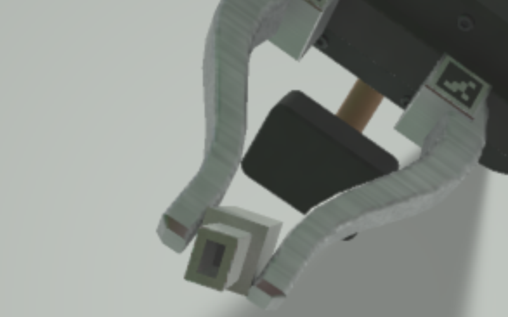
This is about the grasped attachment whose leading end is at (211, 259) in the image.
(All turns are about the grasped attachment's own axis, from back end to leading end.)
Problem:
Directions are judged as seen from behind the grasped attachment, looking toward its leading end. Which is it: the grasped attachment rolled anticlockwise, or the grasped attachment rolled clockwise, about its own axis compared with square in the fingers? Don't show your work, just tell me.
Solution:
clockwise
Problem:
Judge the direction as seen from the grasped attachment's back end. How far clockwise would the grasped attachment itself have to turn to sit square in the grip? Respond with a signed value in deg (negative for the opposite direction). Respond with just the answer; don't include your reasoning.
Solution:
-16
